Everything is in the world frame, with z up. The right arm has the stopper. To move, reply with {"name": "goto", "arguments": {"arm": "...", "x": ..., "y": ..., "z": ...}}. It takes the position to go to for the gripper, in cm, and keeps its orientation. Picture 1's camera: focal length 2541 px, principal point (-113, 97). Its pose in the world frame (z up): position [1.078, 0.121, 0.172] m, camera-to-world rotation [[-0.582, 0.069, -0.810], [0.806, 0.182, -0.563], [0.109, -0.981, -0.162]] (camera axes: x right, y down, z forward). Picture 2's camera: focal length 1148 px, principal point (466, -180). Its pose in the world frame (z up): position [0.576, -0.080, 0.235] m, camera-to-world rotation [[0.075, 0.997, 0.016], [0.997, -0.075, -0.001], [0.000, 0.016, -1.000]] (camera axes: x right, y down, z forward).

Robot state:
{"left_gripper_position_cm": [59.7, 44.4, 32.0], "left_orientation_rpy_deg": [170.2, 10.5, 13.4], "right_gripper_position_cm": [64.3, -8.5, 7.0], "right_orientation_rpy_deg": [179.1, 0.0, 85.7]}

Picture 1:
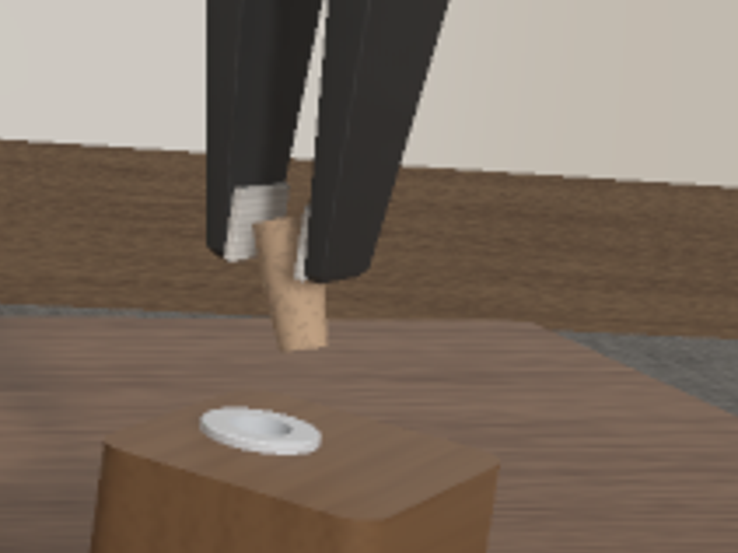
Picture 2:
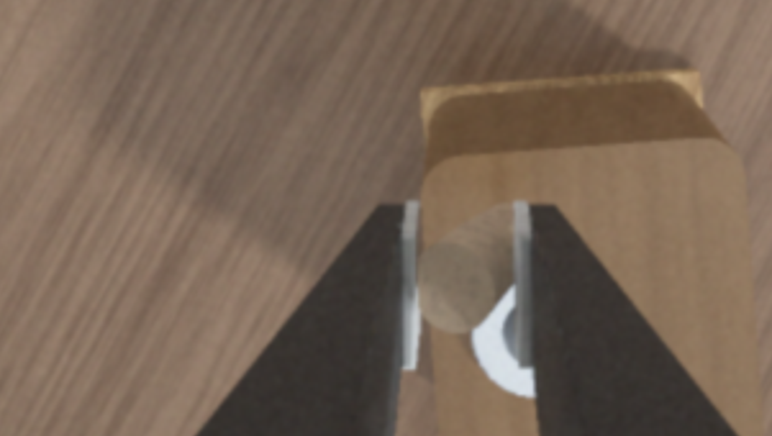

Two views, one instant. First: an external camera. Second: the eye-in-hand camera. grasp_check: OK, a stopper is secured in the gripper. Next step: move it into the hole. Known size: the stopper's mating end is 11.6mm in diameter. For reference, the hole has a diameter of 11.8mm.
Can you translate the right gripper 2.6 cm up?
{"name": "goto", "arguments": {"arm": "right", "x": 64.3, "y": -8.5, "z": 9.6}}
